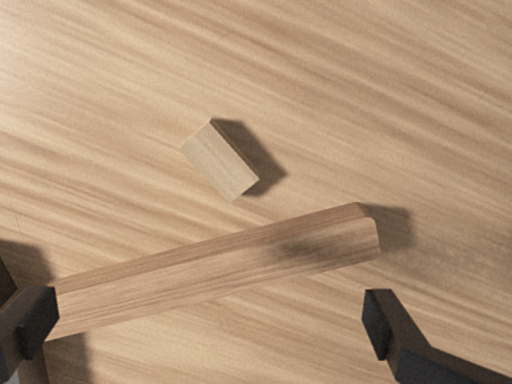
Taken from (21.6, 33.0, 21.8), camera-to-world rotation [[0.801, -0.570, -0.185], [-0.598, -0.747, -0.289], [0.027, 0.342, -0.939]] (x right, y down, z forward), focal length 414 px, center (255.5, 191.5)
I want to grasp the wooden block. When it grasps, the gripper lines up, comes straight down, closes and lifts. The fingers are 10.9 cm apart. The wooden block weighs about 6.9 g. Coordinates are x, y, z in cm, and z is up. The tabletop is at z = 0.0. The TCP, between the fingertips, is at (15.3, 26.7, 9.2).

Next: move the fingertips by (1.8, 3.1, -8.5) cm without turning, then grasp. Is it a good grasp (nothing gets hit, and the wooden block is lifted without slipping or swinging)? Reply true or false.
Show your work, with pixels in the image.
Open fingertips: (107, 146) and (316, 149)
Their height above the table: 0.6 cm
Way in: clear.
The fingers overlap it by 0.8 cm from their tips.
Width at the pads: 3.0 cm
Once gripped, the pads press on it head-on.
Weight: about 6.9 g
Center of mass: (220, 160), 0.8 cm horizontally from the middle of where it's gripped
The pads can hold that.
Answer: true
